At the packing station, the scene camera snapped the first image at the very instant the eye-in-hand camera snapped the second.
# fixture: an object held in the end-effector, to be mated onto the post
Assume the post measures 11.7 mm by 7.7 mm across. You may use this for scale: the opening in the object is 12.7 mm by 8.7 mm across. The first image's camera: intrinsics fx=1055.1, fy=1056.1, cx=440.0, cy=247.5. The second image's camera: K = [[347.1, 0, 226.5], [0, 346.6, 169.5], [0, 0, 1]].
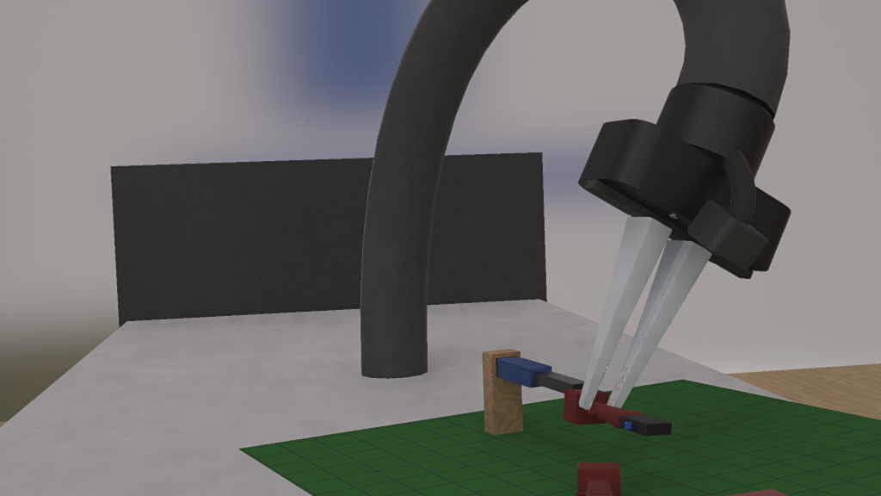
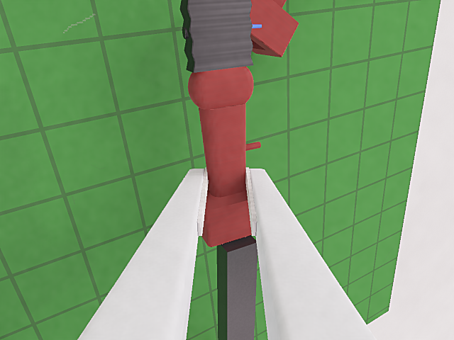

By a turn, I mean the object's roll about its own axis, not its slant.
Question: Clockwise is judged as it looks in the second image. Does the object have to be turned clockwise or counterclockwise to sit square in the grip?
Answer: Clockwise

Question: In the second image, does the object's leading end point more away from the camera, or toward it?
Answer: Away
